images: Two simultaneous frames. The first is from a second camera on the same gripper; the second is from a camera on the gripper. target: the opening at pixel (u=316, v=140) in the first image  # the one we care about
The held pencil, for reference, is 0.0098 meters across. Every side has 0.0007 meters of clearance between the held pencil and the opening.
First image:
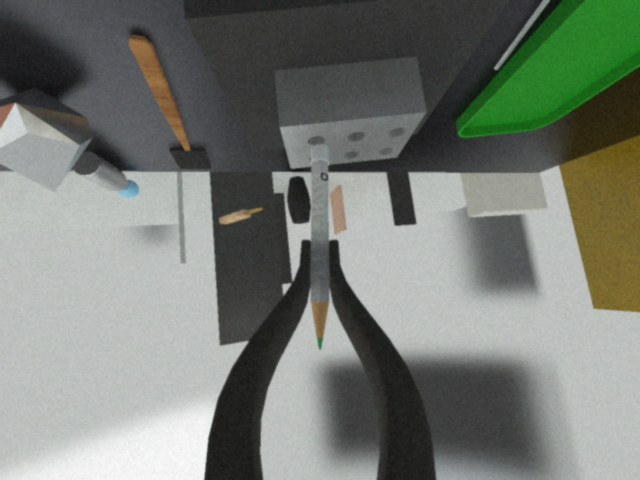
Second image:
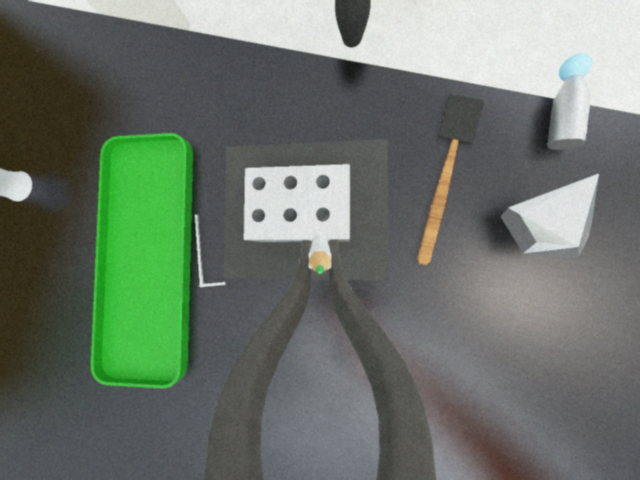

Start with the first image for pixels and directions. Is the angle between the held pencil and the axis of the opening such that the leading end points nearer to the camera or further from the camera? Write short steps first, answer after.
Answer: If it were straight, the held pencil would be seen about 63° from end-on
It's seen about 54° from end-on
Its back end leans 63 - 54 = 9° nearer to the camera, so its leading end points further from the camera
So: Further
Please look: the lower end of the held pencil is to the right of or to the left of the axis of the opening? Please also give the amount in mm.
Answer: Right, 1.5 mm
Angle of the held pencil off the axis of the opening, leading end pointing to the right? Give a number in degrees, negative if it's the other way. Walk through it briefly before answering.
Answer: Leading end at [320, 148]
50 mm back along its center line: [320, 237]
If it were straight, that would be at [330, 240]
The difference has a component of 10.2 px to the left
At about 2.0 px/mm, that's 10.2 / 2.0 = 5.1 mm
Its back end leans asin(5.1 / 50) = 6° that way, so its leading end points to the right
So: 6
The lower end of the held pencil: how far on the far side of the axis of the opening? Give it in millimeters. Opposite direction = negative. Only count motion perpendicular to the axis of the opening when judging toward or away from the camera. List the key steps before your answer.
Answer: Leading end at [320, 148], opening at [316, 140]
Gap along the axis ≈ 15.6 mm
Pushed straight in, it lands at [316, 121]
Its miss has a component of 18.9 px nearer to the camera
Scale that way ≈ 0.92 px/mm
Offset = 18.9 / 0.92 = 20.5 mm
So: -20.5
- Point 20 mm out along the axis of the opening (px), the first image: [320, 171]
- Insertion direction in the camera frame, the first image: [-0.11, -0.99, 0.13]
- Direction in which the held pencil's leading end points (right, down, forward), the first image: [0.00, -0.96, 0.28]
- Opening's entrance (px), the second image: [322, 214]
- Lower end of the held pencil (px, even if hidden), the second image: [319, 240]
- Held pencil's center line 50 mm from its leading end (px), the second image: [319, 250]
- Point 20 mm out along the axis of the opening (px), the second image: [319, 210]
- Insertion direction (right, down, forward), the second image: [0.11, 0.06, 0.99]
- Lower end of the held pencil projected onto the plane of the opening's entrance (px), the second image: [322, 241]
